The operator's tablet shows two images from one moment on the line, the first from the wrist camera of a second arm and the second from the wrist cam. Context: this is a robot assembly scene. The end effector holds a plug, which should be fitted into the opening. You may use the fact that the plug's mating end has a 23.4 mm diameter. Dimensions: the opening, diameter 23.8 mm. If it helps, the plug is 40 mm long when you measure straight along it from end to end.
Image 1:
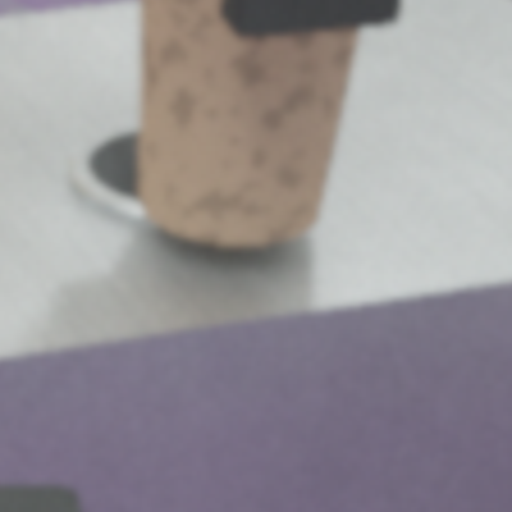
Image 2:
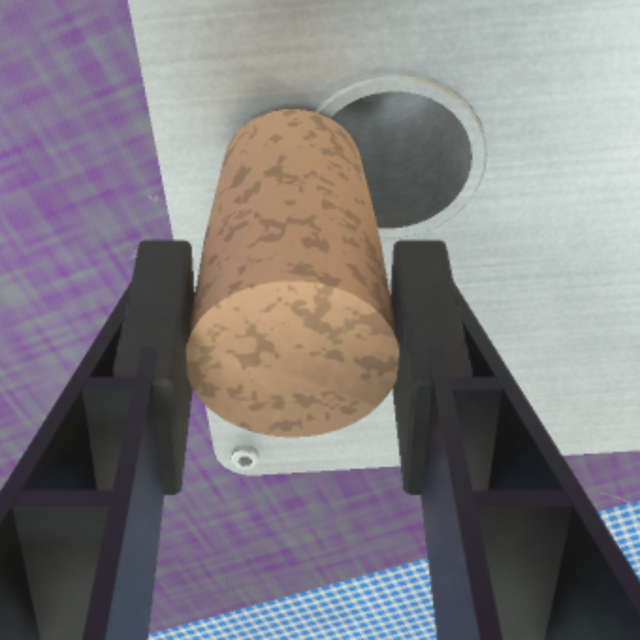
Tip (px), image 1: [229, 205]
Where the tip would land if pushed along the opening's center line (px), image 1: [228, 218]
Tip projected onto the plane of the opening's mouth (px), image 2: [292, 162]
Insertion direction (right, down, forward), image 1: [0.03, 0.86, 0.51]
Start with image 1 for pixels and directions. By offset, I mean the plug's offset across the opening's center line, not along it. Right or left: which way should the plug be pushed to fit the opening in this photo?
It should be pushed to the left.
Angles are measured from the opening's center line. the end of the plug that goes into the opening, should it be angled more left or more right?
right
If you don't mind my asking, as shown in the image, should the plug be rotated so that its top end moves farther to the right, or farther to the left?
Its top end should move 2° farther to the left.
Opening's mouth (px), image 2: [391, 162]
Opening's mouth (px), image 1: [188, 166]
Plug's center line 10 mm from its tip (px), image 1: [237, 123]
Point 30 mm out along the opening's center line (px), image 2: [409, 290]
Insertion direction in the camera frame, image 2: [0.00, -0.56, 0.83]
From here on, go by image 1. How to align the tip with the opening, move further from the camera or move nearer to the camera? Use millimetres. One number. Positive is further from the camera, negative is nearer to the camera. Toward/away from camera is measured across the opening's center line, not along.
14
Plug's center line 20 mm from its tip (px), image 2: [292, 253]
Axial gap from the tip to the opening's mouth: 2 mm
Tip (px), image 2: [292, 168]
